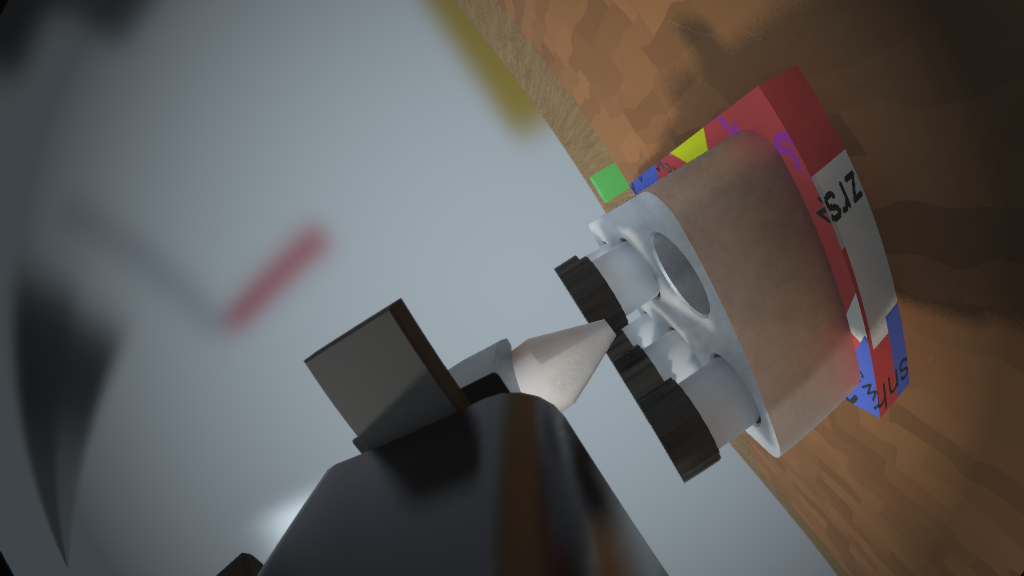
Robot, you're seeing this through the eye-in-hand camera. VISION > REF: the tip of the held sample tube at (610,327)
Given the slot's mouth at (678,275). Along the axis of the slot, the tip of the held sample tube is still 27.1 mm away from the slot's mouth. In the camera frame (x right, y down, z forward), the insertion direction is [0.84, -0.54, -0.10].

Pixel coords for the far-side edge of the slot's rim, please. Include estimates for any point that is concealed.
(669,282)
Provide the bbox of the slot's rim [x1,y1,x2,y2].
[651, 234, 708, 316]
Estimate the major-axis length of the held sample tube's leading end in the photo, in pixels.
20 px
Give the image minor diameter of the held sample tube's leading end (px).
0 px
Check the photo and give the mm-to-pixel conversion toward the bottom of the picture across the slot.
3.1
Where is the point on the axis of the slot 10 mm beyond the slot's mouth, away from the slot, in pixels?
(654,292)
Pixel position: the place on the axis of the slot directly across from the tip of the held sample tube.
(609,321)
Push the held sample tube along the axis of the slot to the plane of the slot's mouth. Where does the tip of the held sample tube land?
(672,286)
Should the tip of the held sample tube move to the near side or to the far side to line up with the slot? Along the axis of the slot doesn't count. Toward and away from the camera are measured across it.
near side
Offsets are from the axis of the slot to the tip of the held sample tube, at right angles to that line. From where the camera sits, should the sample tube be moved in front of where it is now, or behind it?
in front
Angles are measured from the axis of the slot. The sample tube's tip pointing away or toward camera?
toward
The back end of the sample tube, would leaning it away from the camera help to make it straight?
No
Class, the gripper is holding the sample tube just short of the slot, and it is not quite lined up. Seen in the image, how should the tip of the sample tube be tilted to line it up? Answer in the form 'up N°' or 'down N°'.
down 5°
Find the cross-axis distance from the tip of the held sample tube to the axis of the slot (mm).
14.6 mm
